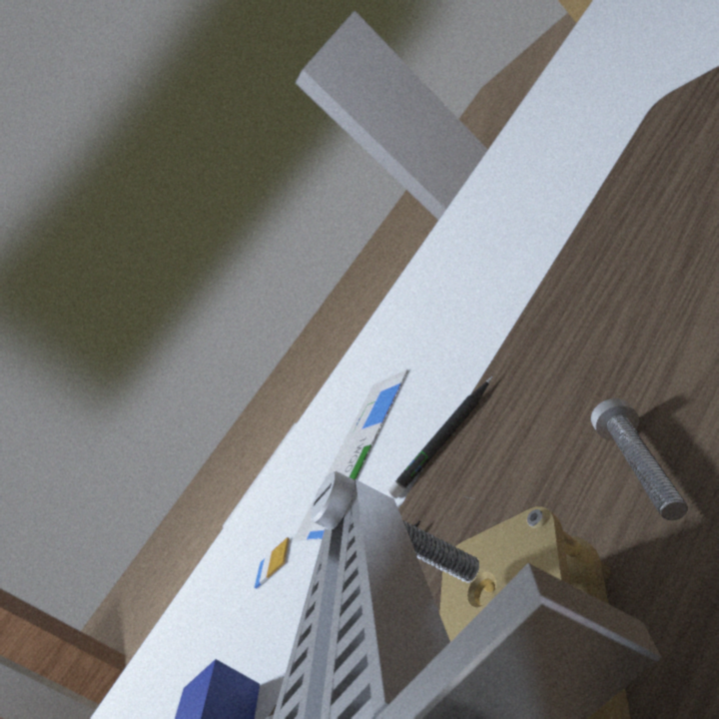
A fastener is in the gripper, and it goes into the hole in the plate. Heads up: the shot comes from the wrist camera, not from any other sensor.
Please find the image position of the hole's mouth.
[481, 589]

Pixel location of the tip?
[472, 570]

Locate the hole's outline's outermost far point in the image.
[474, 583]

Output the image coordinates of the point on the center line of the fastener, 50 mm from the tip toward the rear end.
[326, 496]

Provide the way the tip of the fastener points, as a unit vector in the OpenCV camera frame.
[0.85, 0.48, 0.20]

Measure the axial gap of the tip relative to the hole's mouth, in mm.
7.3 mm

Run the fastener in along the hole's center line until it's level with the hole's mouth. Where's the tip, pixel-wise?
[489, 582]

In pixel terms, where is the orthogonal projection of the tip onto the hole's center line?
[464, 577]

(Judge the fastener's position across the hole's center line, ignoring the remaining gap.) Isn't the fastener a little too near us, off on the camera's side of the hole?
Yes

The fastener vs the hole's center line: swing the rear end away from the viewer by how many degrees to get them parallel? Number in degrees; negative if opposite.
-6

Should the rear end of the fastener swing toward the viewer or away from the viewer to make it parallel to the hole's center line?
toward

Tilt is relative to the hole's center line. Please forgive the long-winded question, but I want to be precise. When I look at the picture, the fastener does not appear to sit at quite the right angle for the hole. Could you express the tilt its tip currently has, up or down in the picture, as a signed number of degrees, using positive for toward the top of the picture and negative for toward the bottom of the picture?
+8°

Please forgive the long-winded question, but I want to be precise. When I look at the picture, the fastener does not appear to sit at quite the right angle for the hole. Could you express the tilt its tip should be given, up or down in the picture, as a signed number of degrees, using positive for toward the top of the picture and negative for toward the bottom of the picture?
-8°

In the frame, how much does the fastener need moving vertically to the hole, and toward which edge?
2.9 mm, toward the bottom edge

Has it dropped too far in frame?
No

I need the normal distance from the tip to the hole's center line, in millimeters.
3.3 mm

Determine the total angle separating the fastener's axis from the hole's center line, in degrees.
10°
